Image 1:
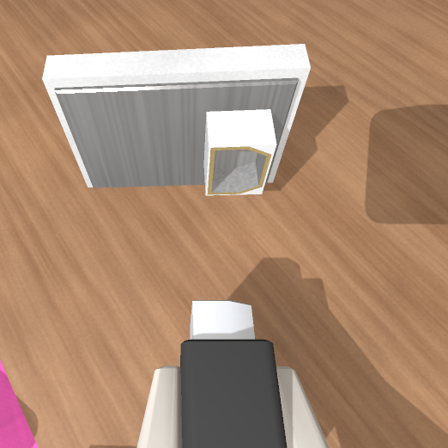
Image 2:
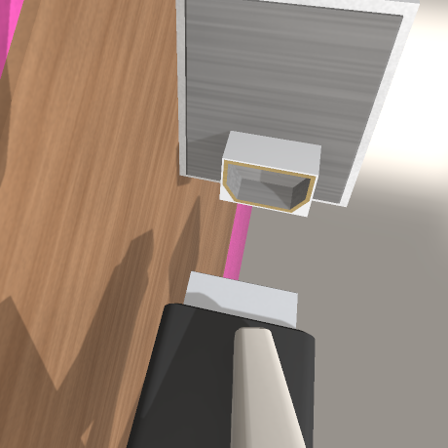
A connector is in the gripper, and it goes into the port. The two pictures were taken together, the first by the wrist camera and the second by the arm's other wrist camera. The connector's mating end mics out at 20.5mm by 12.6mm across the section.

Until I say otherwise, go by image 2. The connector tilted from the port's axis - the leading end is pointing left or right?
Left

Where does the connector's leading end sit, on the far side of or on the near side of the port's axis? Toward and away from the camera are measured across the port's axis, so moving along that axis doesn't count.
Near side

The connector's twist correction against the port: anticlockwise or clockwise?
The twist correction is anticlockwise.

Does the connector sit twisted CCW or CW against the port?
It sits twisted 1.7° CW.
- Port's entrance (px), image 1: x=237, y=172
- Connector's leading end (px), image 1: x=218, y=314
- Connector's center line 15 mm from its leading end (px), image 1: x=223, y=386
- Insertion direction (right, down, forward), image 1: [0.01, -0.86, 0.51]
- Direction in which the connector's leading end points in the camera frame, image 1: [0.01, -0.84, 0.55]
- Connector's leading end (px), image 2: x=240, y=297
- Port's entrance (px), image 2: x=265, y=188
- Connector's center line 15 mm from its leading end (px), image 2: x=229, y=372
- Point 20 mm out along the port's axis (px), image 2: x=253, y=248
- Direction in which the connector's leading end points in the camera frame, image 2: [0.23, -0.68, 0.70]
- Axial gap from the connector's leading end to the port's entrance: 38 mm
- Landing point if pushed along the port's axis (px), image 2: x=266, y=168
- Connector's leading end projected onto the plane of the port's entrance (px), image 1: x=209, y=174
